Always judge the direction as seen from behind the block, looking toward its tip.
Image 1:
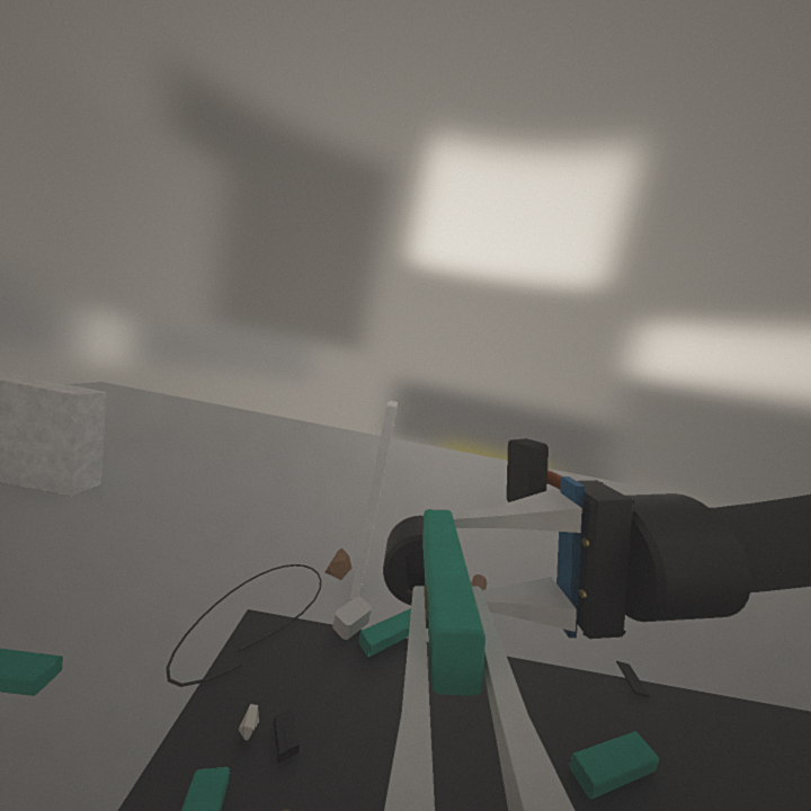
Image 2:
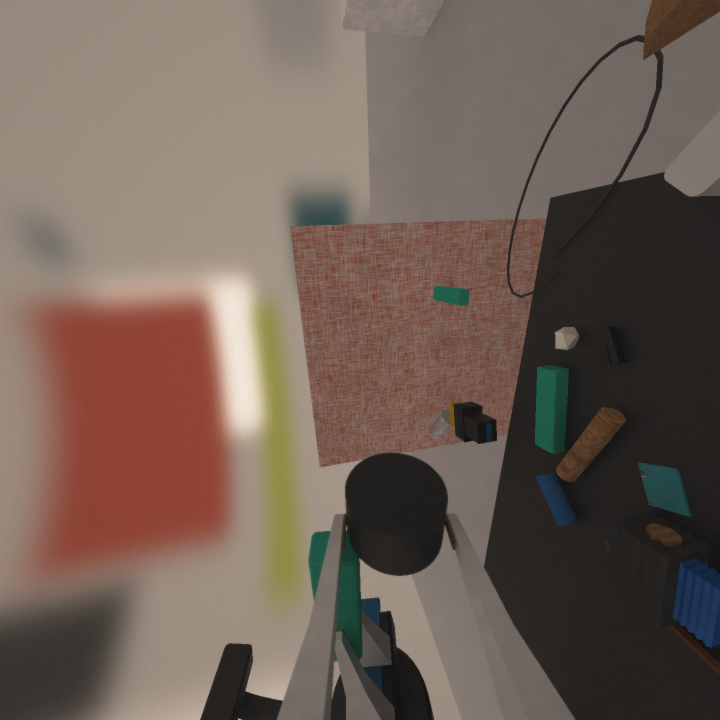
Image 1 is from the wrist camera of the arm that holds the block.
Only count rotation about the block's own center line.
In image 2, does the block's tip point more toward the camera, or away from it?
Toward
